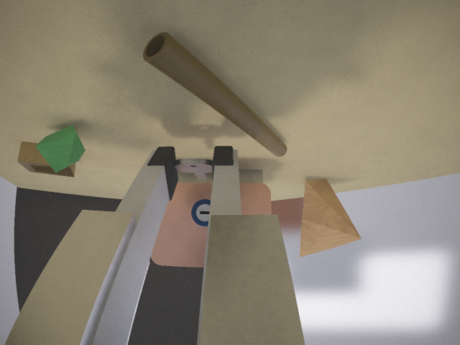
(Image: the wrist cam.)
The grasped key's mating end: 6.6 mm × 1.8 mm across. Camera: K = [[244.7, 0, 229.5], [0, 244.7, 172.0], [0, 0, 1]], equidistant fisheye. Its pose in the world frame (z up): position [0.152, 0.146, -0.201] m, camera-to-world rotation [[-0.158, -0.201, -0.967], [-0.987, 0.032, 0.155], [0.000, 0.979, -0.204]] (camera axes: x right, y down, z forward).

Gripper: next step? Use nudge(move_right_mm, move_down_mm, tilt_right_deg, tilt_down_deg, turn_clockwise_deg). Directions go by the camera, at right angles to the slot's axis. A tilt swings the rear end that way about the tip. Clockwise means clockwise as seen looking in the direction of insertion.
nudge(0.0, 22.3, 0, 0, 0)
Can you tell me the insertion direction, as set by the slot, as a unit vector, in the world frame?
[-0.99, 0.16, 0.00]
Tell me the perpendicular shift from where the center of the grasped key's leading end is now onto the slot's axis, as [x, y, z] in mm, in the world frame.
[0.0, 0.0, 22.3]
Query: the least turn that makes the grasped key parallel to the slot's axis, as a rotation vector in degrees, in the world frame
[0, 0, 0]
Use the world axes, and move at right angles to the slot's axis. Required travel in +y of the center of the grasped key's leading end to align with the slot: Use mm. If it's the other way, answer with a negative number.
0.0
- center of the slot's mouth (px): (204, 212)
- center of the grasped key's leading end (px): (202, 178)
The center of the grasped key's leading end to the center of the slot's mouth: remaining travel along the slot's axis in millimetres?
Can't tell exactly from nearly end-on: probably 8 to 27 mm. A side view would help.
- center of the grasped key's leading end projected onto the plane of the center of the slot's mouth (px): (205, 182)
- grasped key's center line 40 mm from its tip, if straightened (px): (193, 163)
